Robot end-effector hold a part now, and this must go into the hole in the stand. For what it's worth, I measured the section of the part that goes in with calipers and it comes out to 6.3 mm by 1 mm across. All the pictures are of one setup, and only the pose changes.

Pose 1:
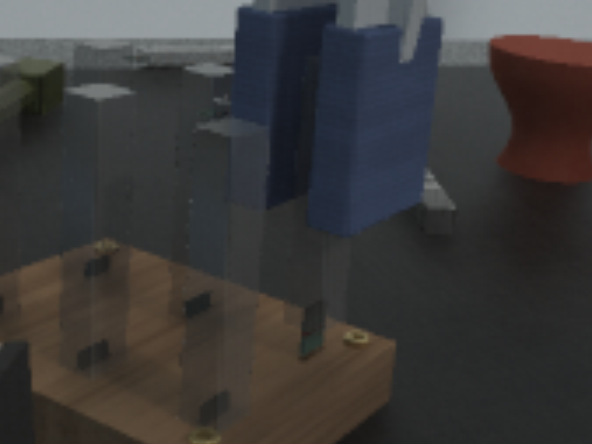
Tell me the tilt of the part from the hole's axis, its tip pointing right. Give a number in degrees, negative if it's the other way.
0

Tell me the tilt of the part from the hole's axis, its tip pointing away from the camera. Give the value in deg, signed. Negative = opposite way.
0

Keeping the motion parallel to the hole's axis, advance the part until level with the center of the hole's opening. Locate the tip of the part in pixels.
[310, 354]

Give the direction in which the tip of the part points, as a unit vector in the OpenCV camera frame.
[-0.10, 0.95, 0.29]

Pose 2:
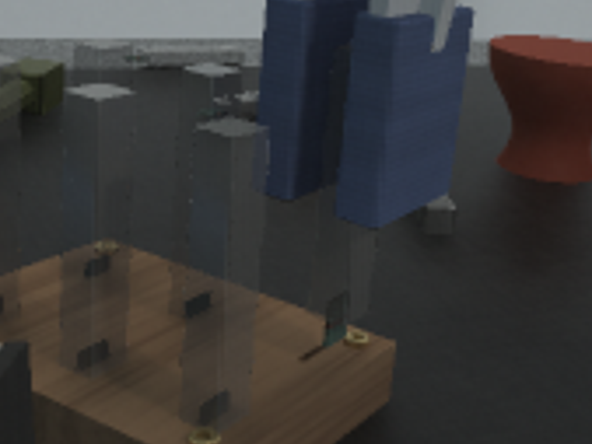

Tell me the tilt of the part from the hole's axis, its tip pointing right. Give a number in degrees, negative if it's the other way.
-1

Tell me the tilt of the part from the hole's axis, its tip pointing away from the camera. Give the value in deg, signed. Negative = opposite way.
0

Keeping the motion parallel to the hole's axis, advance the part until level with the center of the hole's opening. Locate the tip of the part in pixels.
[332, 359]

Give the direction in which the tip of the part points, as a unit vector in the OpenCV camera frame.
[-0.11, 0.95, 0.29]

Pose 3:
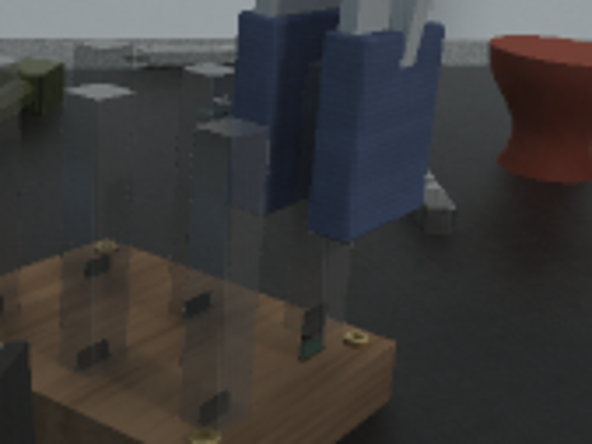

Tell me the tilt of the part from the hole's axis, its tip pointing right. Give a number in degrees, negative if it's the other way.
0

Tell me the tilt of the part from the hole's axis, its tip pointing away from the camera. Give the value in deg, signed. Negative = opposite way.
0

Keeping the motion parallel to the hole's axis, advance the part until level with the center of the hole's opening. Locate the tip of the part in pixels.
[311, 354]

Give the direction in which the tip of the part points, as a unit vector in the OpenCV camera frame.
[-0.11, 0.95, 0.29]

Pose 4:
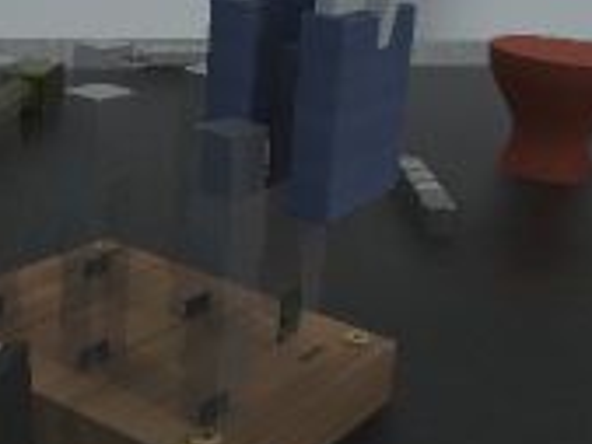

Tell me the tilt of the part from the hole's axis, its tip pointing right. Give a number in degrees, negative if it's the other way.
0

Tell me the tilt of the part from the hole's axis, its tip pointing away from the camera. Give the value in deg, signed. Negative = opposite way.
0

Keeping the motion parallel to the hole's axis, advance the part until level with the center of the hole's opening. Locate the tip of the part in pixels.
[286, 351]

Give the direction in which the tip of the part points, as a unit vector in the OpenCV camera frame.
[-0.10, 0.95, 0.29]

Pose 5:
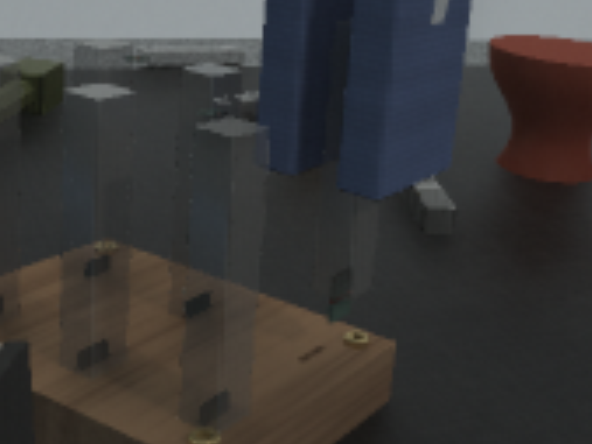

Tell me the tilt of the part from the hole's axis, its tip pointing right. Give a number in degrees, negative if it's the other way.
0

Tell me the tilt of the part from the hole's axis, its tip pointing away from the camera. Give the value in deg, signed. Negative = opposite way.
0

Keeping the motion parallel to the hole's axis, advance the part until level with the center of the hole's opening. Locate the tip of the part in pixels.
[334, 353]

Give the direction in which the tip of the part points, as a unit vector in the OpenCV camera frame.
[-0.10, 0.95, 0.29]

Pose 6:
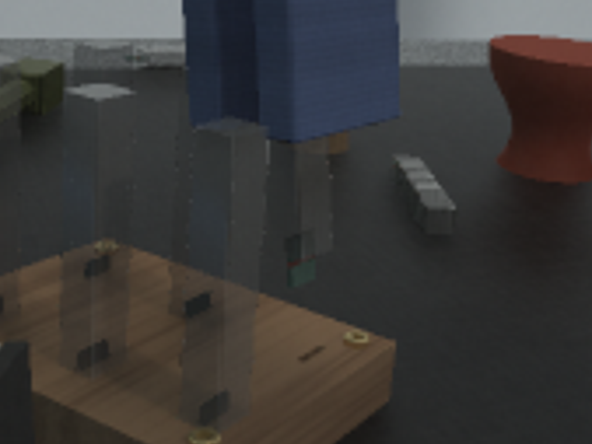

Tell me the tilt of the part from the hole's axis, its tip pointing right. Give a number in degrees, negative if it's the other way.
+7

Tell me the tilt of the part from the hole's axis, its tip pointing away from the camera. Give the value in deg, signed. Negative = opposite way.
-4

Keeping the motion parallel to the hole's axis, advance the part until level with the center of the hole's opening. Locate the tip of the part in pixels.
[295, 361]

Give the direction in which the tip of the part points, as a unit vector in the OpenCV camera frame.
[0.02, 0.97, 0.23]

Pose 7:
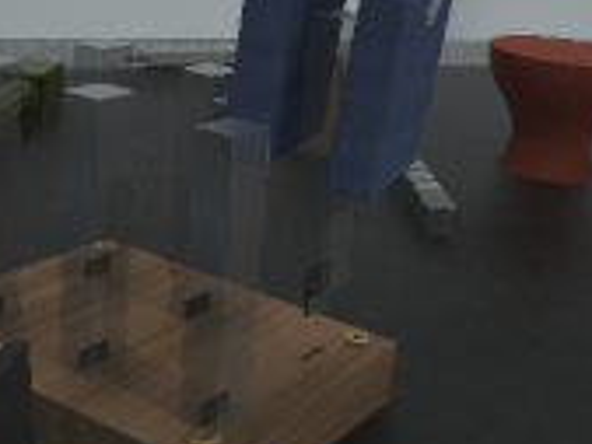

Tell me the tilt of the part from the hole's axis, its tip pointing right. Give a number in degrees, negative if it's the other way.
0

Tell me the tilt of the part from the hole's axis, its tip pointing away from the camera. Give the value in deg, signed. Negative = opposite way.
0

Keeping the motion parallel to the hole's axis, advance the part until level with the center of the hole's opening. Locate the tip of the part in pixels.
[311, 354]

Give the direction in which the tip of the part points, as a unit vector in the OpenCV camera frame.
[-0.10, 0.95, 0.29]

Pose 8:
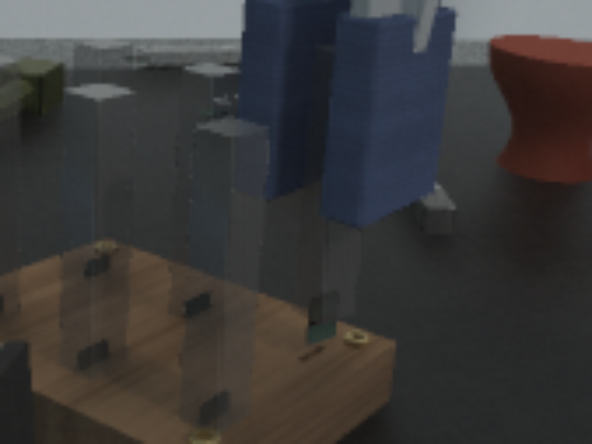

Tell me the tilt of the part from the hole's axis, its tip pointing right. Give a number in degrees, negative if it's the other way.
0

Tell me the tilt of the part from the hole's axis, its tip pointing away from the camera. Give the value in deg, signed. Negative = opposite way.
0

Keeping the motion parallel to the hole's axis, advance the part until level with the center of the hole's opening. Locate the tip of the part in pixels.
[319, 353]

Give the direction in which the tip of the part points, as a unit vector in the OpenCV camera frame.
[-0.10, 0.95, 0.29]
